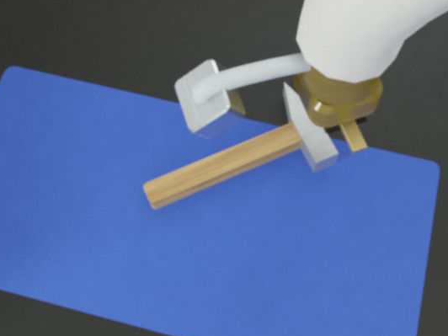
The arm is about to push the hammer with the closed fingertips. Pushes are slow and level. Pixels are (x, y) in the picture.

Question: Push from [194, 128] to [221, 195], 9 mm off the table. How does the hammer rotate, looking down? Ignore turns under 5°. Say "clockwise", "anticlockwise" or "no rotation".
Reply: anticlockwise
